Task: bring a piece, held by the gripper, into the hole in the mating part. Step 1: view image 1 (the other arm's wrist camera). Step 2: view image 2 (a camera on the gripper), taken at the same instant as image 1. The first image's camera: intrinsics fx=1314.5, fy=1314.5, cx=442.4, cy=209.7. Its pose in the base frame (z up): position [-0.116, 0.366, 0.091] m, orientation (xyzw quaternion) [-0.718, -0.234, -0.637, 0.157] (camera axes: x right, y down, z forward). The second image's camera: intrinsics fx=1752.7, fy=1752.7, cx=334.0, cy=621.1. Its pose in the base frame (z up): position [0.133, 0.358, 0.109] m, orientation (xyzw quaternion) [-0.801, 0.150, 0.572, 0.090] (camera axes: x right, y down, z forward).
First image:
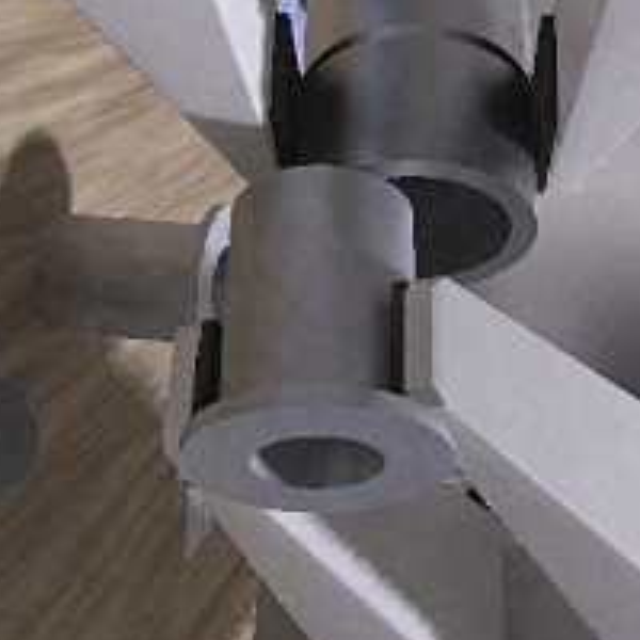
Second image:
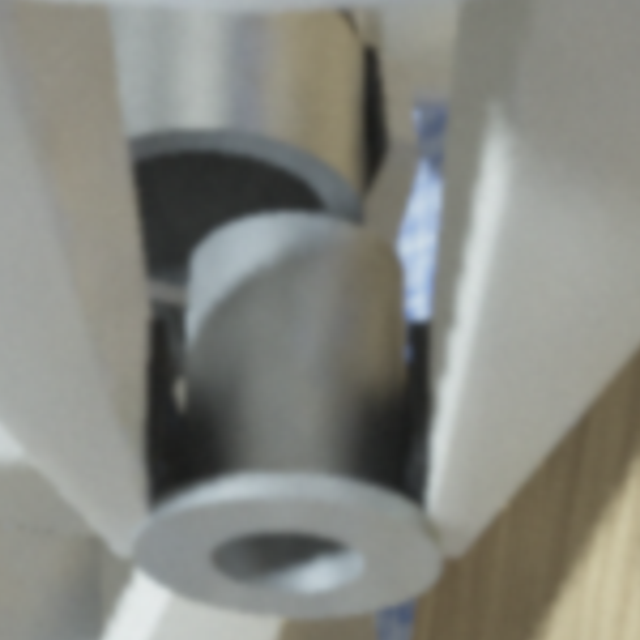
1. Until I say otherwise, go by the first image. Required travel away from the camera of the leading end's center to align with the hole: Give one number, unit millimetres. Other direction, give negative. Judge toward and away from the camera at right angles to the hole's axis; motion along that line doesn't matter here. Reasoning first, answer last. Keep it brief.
The first image: leading end at [322, 217], hole at [414, 230]
The second image: leading end at [299, 275], hole at [208, 224]
Let g be the gap along the axis, d the offset away from the first image's camera, and s the offset to the right in the first image
s ≈ -10.1 mm
In the first image it looks -1.3 mm out along the axis: 0.85 g + 0.52 d + 0.02 s = -1.3
In the second image it looks 4.2 mm out along the axis: 0.83 g - 0.52 d - 0.2 s = 4.2
Solving: g = 0.6 mm, d = -3.2 mm
=> 3.2

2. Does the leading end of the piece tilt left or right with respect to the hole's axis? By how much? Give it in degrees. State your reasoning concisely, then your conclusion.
Leading end at [322, 217]
20 mm back along its center line: [319, 386]
If it were straight, that would be at [312, 388]
The difference has a component of 6.7 px right
At about 10.13 px/mm, that's 6.7 / 10.13 = 0.7 mm
Its rear end leans asin(0.7 / 20) = 2° that way, so its leading end points left
=> Left, 2°
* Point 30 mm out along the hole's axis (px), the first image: [411, 491]
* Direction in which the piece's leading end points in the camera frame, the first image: [-0.04, -0.83, 0.55]
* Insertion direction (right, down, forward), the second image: [-0.01, -0.93, 0.36]
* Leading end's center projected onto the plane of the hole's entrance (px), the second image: [299, 269]
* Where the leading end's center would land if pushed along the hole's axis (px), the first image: [322, 212]

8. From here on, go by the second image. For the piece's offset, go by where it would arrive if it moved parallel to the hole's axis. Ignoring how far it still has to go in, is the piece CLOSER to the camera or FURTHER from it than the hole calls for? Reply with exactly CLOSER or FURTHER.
FURTHER

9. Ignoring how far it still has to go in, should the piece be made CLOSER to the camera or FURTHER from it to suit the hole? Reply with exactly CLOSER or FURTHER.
CLOSER
